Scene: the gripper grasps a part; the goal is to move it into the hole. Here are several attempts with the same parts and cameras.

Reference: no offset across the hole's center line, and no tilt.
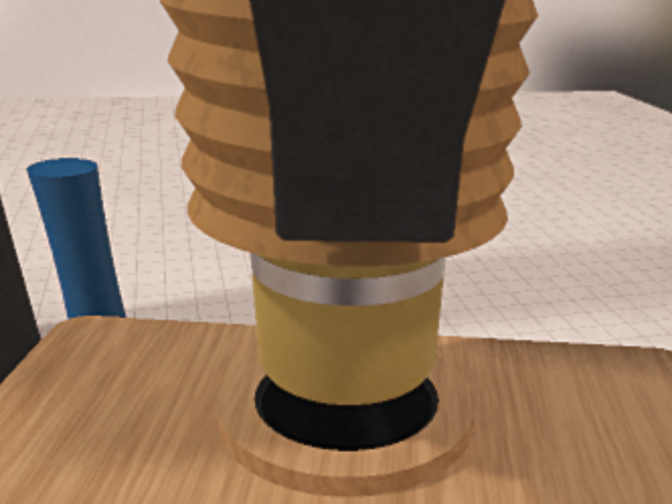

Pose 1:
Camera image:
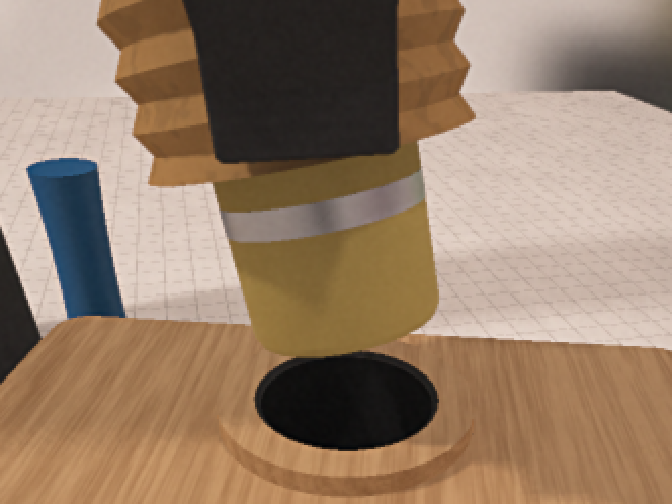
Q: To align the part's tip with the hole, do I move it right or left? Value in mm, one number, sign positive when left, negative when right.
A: 0.0
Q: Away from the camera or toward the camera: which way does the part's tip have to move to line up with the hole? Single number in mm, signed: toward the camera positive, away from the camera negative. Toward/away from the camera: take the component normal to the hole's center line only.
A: -2.4
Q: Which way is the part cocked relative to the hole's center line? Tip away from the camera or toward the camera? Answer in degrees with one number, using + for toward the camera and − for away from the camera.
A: +8.4
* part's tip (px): (348, 321)

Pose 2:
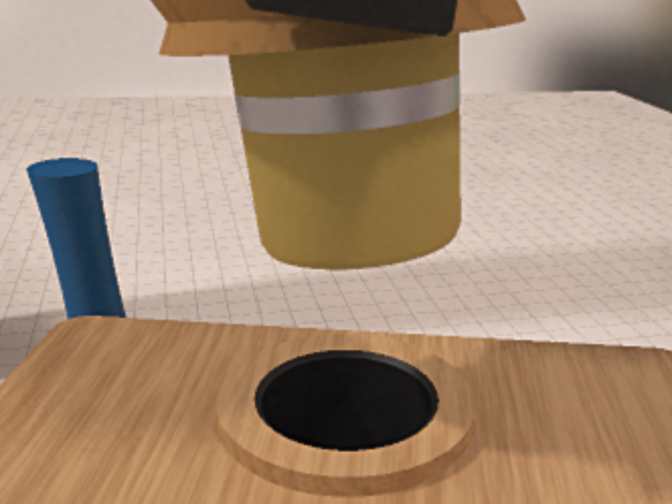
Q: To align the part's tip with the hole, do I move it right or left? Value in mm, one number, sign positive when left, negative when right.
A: +1.7
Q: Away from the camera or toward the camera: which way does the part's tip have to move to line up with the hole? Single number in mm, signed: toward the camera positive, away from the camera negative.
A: -1.3
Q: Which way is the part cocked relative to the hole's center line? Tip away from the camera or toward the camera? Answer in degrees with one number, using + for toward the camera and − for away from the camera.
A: +3.8
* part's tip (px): (361, 236)

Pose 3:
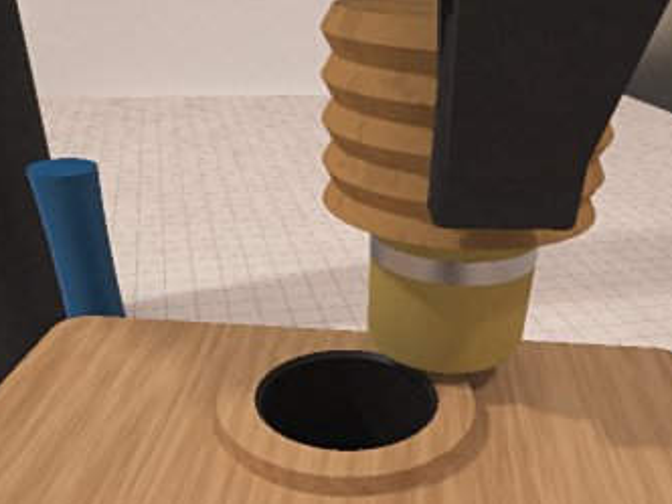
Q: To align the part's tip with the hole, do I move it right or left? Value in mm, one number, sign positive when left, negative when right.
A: +16.0
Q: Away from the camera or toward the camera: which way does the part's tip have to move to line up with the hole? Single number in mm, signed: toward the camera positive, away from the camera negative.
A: +17.1
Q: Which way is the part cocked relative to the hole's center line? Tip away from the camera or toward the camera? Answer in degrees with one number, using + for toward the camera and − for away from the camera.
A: +0.2
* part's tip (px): (443, 335)

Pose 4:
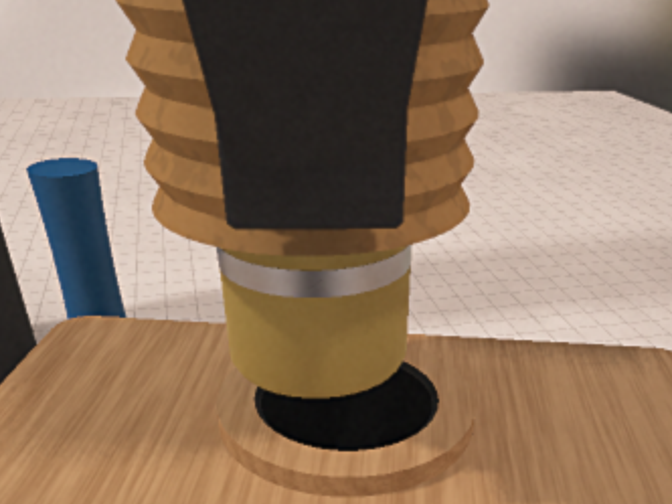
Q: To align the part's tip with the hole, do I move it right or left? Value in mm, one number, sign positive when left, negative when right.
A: -4.5
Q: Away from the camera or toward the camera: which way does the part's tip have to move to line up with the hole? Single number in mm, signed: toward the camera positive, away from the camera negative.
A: +1.4
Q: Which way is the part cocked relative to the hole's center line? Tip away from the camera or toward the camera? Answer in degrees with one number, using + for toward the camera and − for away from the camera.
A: +0.9
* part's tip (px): (319, 353)

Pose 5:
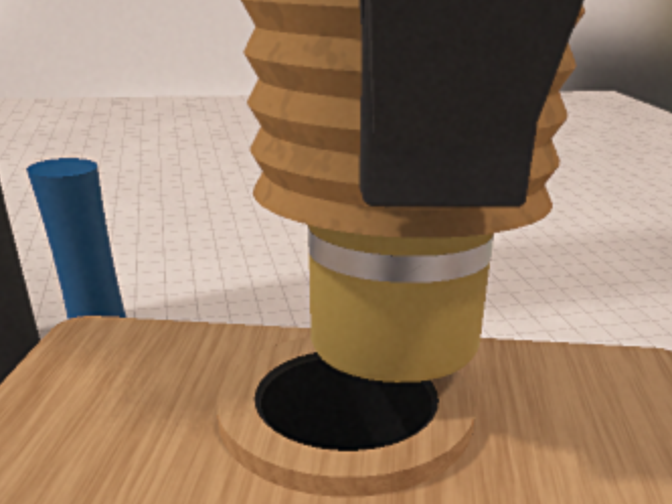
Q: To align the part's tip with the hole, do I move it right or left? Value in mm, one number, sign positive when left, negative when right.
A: +7.6
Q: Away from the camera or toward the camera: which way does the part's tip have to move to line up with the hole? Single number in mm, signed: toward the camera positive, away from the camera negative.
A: +6.1
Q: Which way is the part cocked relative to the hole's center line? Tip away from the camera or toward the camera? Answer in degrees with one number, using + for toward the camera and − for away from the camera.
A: +3.2
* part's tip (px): (394, 343)

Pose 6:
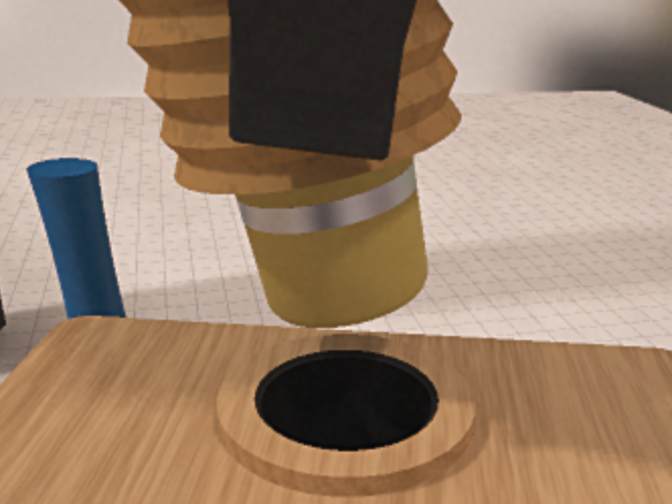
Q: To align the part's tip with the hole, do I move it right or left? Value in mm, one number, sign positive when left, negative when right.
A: +0.1
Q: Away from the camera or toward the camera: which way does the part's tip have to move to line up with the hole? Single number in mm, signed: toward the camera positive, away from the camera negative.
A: +14.6
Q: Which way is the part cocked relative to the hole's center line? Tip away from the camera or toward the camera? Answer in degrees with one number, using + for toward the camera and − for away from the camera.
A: -0.8
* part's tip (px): (348, 289)
